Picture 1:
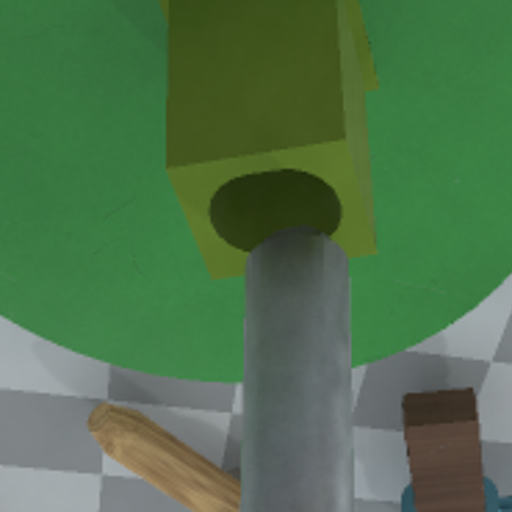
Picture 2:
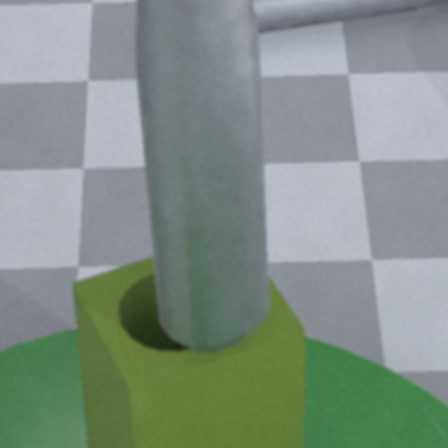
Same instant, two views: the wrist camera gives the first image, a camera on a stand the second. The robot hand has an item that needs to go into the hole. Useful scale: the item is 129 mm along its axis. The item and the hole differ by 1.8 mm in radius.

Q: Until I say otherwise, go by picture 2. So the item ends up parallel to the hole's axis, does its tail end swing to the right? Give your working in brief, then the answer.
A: Leading end at (215, 330)
30 mm back along its center line: (204, 150)
If it were straight, that would be at (211, 148)
The difference has a component of 7.3 px to the left
At about 8.87 px/mm, that's 7.3 / 8.87 = 0.8 mm
Its tail end leans asin(0.8 / 30) = 2° that way, so its leading end points to the right
Answer: Yes

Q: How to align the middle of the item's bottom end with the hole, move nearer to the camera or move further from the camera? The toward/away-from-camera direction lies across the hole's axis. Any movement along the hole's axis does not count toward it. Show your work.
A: Picture 2: leading end at (215, 330), hole at (186, 305)
Picture 1: leading end at (297, 244), hole at (275, 213)
Let g be the gap along the axis, d the offset away from picture 2's camera, and s the offset to the right in picture 2
s ≈ 3.5 mm
In picture 2 it looks -3.2 mm out along the axis: 0.69 g + 0.72 d - 0.01 s = -3.2
In picture 1 it looks 4.0 mm out along the axis: 0.68 g - 0.73 d + 0.12 s = 4.0
Solving: g = 0.3 mm, d = -4.7 mm
Answer: Further

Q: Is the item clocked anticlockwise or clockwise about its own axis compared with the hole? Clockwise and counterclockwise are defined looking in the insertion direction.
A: Anticlockwise
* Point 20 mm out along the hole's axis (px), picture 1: (279, 326)
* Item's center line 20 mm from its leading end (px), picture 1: (297, 356)
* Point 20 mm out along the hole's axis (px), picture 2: (181, 188)
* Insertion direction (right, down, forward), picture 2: [0.04, 0.79, 0.62]
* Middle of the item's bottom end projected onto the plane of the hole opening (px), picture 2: (215, 332)
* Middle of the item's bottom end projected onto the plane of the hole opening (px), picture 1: (297, 243)

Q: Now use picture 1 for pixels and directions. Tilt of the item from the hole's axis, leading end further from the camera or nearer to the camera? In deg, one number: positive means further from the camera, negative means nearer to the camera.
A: 0
